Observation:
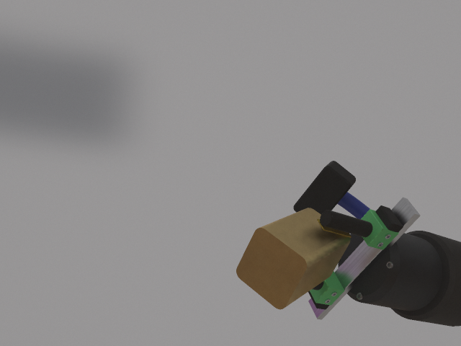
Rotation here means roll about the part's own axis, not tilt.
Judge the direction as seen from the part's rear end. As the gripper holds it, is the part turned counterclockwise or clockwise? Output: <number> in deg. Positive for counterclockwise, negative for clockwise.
-10.2

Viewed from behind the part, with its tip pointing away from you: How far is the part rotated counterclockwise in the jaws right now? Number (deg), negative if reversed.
-10.2

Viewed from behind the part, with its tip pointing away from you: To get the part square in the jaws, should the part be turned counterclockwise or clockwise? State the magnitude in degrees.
counterclockwise, 10.2°

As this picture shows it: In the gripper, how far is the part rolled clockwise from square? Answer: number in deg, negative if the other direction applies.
-10.2
